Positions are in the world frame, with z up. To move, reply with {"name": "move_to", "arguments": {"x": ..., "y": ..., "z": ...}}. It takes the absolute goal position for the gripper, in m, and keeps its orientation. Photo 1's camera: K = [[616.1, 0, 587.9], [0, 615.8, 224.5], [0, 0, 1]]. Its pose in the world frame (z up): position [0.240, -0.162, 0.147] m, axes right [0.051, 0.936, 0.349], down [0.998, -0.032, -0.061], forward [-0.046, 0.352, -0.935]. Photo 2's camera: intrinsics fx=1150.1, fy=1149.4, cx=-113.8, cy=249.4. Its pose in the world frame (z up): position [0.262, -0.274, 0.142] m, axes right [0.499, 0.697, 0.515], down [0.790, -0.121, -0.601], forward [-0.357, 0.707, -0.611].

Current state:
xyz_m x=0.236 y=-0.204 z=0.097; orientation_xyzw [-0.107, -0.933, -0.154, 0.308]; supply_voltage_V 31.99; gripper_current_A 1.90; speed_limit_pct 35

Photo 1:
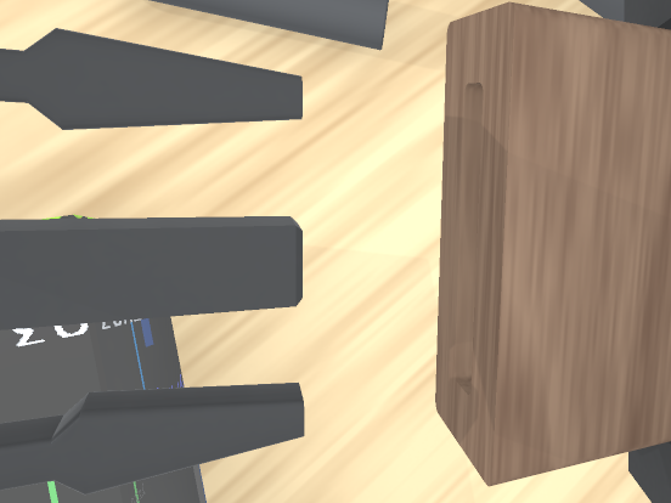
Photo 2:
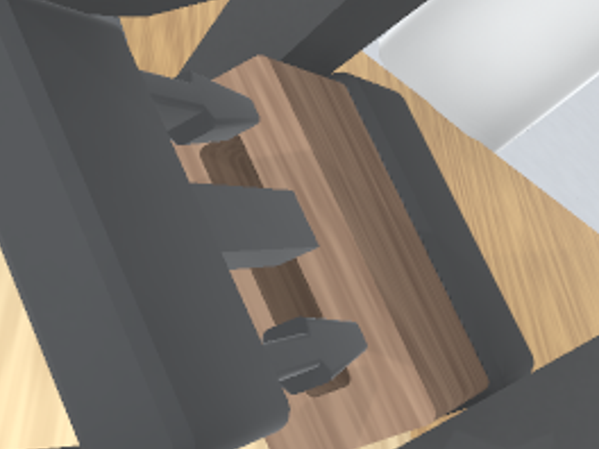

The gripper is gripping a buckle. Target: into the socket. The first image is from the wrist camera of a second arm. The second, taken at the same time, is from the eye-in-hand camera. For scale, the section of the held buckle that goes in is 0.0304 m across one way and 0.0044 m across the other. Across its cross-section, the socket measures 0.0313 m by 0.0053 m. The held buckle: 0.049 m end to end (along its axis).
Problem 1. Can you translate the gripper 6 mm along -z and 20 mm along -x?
{"name": "move_to", "arguments": {"x": 0.216, "y": -0.204, "z": 0.091}}
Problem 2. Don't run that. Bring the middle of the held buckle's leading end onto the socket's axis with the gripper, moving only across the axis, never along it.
{"name": "move_to", "arguments": {"x": 0.235, "y": -0.205, "z": 0.089}}
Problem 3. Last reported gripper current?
1.90 A
